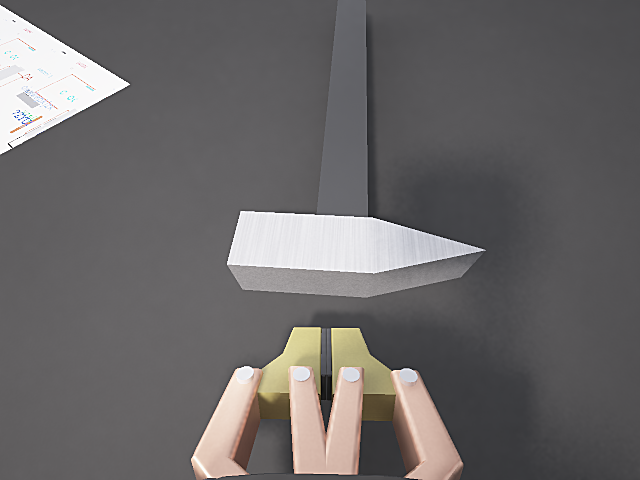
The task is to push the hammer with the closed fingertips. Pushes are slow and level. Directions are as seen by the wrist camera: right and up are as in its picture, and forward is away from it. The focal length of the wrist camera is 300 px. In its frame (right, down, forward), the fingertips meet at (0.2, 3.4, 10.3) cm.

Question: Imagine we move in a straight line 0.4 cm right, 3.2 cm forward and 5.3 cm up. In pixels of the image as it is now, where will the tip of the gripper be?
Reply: (333, 197)

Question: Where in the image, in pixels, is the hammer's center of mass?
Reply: (334, 225)

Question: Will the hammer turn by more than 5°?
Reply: No
